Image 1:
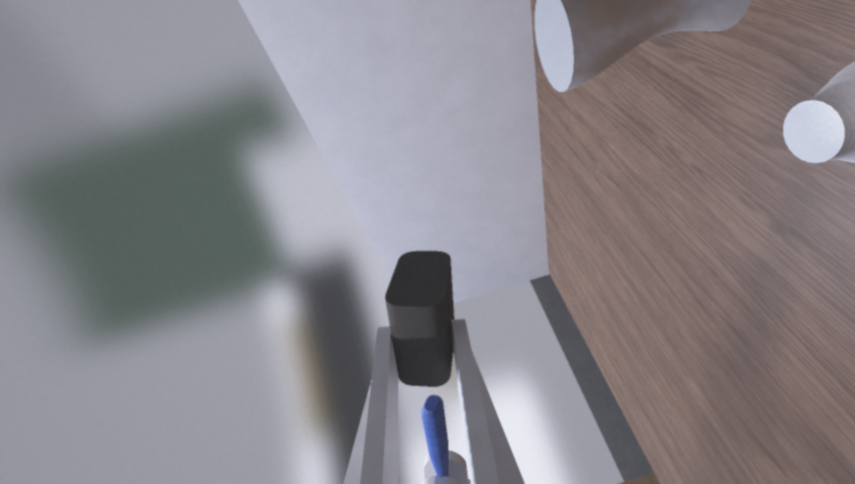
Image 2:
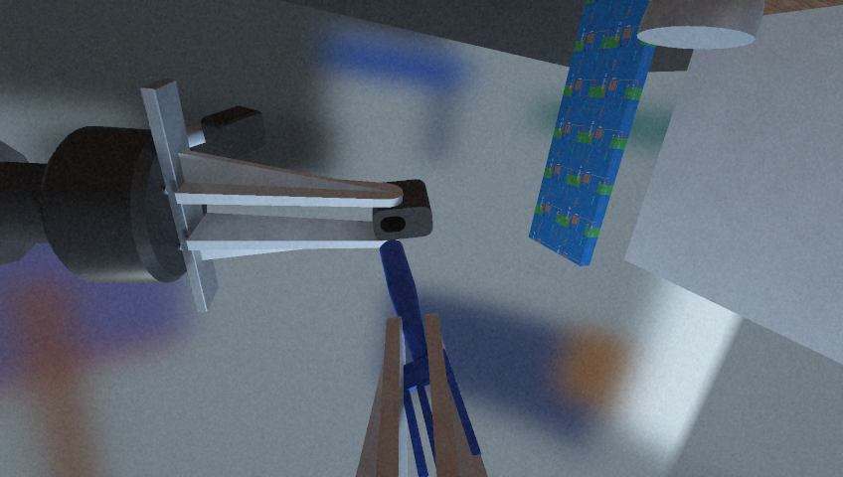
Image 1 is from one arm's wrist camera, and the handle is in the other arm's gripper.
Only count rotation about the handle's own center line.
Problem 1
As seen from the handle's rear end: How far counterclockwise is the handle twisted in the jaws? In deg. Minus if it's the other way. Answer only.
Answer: 14
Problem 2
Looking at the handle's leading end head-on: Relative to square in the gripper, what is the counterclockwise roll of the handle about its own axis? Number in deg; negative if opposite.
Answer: -14
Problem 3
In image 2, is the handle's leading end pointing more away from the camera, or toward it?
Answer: Away
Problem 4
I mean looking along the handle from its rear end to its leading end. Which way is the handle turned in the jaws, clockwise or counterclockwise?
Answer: Counterclockwise
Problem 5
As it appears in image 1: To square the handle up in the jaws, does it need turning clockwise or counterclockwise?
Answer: Counterclockwise
